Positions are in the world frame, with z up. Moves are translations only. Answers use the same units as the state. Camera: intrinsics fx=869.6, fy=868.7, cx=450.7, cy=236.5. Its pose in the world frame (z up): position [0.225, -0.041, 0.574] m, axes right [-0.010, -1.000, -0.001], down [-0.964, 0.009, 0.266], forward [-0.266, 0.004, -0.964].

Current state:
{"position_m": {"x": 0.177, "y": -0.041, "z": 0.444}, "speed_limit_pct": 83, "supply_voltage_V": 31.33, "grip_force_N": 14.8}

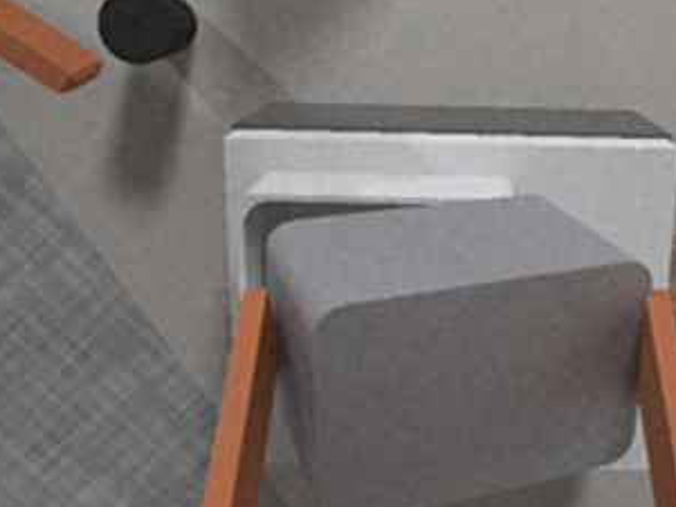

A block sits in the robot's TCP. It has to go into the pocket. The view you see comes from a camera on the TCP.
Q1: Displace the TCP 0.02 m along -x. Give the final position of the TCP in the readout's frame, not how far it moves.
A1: {"x": 0.157, "y": -0.041, "z": 0.444}
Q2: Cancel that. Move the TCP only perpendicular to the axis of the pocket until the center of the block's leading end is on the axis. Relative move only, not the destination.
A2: {"x": -0.005, "y": 0.009, "z": 0.000}
